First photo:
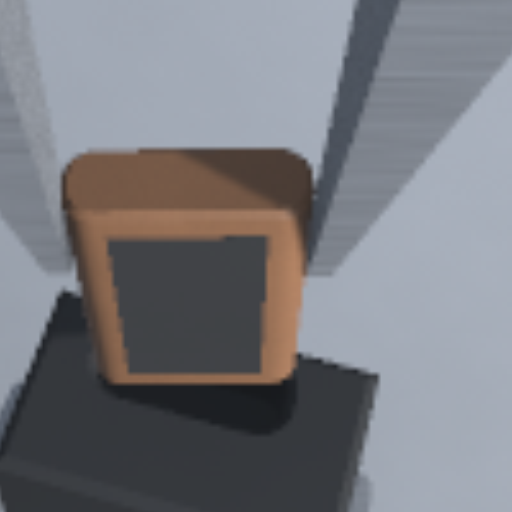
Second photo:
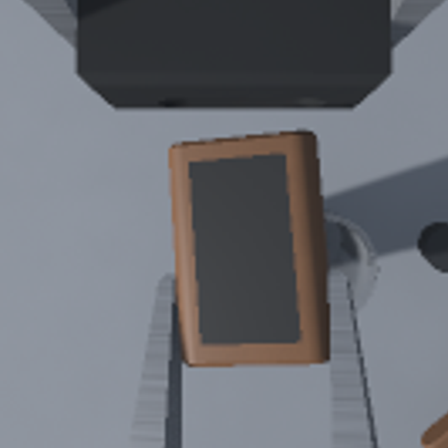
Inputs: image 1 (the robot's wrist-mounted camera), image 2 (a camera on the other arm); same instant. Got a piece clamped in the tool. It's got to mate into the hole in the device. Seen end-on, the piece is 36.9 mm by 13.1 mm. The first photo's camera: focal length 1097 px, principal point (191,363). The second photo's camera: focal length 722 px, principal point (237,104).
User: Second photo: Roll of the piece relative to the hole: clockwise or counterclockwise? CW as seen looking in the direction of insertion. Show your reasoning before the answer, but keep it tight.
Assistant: Across its leading end, its midline runs from (175,145) to (311,131)
Matched to the hole, that would run from (171,143) to (311,133)
So it's rolled about 15° counterclockwise
Answer: Counterclockwise
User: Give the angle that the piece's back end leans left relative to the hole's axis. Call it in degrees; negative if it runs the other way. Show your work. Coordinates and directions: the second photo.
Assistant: Leading end at (241,138)
50 mm back along its center line: (257,349)
If it were straight, that would be at (241,349)
The difference has a component of 16.1 px right
At about 4.25 px/mm, that's 16.1 / 4.25 = 3.8 mm
Its back end leans asin(3.8 / 50) = 4° that way, so its leading end points left
Answer: -4
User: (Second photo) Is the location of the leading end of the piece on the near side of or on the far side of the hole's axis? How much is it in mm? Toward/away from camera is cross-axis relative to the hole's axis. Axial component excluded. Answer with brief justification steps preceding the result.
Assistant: The second photo: leading end at (241,138), hole at (241,104)
The first photo: leading end at (195,355), hole at (193,376)
Let g be the gap along the axis, d the offset away from the second photo's camera, and s the offset to the right in the second photo
s ≈ 0.0 mm
In the second photo it looks 8.5 mm out along the axis: 0.99 g + 0.15 d = 8.5
In the first photo it looks 4.0 mm out along the axis: 0.45 g + 0.88 d + 0.15 s = 4.0
Solving: g = 8.6 mm, d = 0.2 mm
Answer: 0.2 mm to the far side
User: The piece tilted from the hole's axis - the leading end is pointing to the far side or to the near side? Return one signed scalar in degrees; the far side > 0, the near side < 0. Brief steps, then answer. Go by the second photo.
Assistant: If it were straight, the piece would be seen about 84° from end-on
It's seen about 84° from end-on
Its back end leans 84 - 84 = 0°
Answer: 0
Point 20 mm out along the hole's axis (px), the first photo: (198,326)
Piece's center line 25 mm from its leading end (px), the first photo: (191,283)
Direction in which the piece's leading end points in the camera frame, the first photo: [0.03, 0.48, 0.88]
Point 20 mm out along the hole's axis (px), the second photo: (241,185)
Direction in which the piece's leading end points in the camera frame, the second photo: [-0.08, -0.99, 0.15]
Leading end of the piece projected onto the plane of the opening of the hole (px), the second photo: (241,104)
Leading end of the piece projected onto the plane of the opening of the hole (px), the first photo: (193,376)
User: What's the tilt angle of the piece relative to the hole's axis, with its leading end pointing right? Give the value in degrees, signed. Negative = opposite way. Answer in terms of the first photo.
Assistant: +4
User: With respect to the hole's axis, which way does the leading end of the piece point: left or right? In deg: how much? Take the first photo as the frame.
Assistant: 4° right
